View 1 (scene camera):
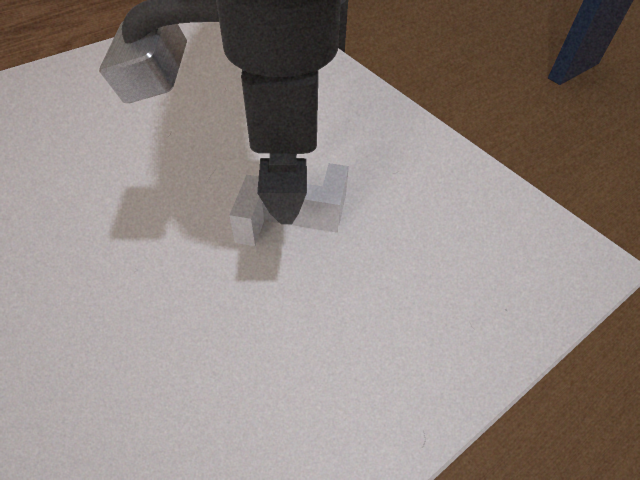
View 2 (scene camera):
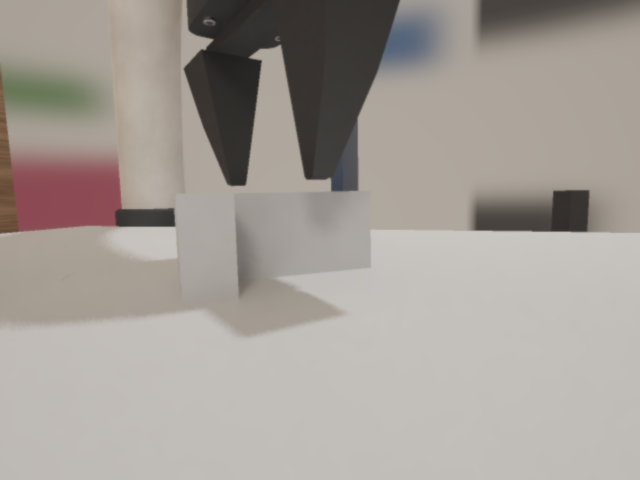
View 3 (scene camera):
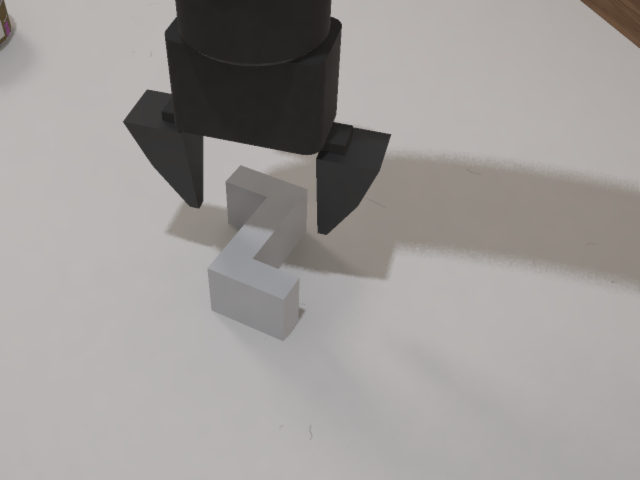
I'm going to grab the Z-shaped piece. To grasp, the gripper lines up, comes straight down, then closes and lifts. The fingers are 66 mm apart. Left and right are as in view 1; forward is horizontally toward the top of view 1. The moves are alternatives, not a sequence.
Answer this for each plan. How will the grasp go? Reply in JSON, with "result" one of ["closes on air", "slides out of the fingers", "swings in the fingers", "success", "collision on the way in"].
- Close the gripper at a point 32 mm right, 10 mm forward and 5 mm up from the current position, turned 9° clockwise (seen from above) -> {"result": "closes on air"}
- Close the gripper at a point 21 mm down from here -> {"result": "success"}
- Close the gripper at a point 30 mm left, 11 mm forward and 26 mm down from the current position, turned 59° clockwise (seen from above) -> {"result": "slides out of the fingers"}
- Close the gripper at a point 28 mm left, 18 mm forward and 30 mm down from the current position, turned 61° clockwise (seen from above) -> {"result": "slides out of the fingers"}
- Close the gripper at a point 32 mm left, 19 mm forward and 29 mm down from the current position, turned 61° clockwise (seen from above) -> {"result": "slides out of the fingers"}
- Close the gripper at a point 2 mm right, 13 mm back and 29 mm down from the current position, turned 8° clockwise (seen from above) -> {"result": "success"}
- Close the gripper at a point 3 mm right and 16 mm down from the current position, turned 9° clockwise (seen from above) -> {"result": "success"}
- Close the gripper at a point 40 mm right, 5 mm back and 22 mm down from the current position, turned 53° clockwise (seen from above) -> {"result": "slides out of the fingers"}
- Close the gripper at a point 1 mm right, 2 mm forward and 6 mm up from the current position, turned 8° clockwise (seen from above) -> {"result": "closes on air"}
